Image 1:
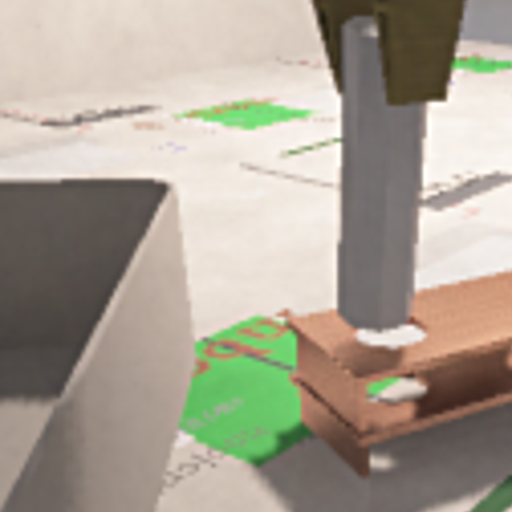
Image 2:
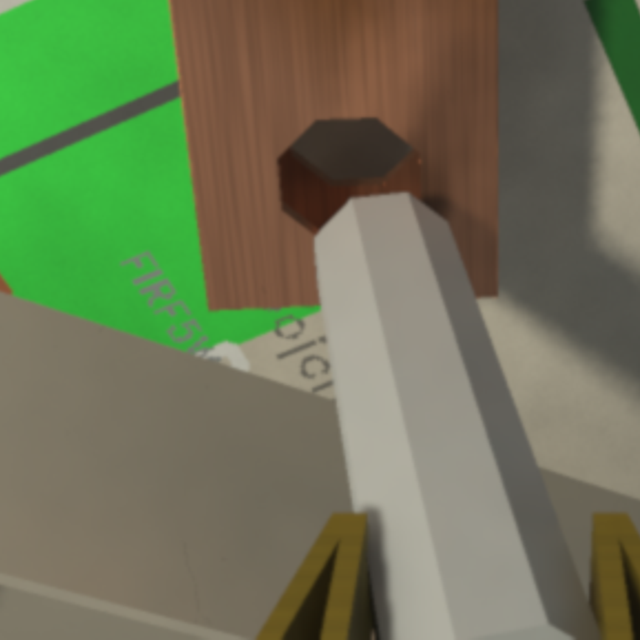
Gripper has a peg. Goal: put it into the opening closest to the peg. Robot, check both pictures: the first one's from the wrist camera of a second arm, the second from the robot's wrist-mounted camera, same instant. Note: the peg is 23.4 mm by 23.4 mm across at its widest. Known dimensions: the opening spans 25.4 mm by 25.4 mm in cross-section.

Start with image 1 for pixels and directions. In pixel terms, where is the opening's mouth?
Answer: [390, 330]
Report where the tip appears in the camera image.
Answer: [374, 313]
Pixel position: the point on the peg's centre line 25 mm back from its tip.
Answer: [378, 245]
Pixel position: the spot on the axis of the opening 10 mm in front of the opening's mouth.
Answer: [389, 303]
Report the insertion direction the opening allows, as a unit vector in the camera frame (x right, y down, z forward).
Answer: [-0.03, 0.90, 0.44]
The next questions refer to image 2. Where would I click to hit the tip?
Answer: [382, 253]
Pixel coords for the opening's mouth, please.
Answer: [350, 181]
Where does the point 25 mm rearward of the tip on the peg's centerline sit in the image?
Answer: [404, 336]
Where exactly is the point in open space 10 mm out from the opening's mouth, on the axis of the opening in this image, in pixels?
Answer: [348, 209]
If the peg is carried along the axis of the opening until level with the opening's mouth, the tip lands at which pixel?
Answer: [383, 223]
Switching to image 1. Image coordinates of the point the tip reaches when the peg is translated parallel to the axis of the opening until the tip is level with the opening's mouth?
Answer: [375, 341]
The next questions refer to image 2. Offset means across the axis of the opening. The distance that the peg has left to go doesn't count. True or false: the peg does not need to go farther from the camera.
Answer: True
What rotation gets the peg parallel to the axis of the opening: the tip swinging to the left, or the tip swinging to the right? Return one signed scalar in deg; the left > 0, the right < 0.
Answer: -8.3
